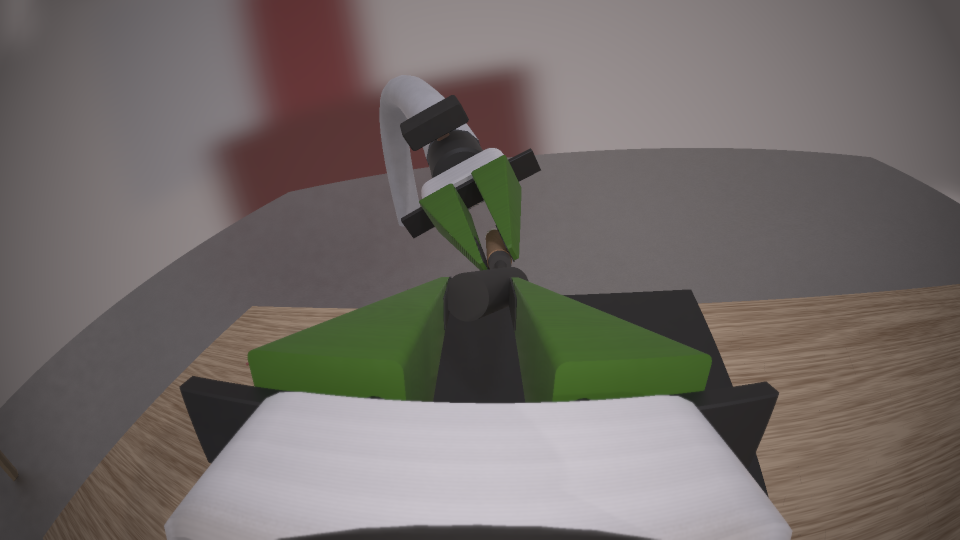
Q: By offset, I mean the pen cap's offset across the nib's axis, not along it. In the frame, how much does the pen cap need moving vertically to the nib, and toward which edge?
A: 1 mm, toward the top edge
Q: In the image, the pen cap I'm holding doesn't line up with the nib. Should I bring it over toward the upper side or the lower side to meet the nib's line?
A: upper
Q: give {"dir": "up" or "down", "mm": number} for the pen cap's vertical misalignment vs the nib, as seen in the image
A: {"dir": "down", "mm": 1}
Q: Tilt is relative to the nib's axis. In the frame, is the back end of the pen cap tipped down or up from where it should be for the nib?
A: up
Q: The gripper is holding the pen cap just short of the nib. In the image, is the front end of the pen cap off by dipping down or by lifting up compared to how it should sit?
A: down
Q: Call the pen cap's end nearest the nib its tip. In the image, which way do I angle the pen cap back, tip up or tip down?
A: Tip up
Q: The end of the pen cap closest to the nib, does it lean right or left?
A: It leans right.
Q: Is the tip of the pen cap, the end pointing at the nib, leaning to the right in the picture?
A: Yes
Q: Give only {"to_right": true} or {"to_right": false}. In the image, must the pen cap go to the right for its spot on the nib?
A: {"to_right": false}
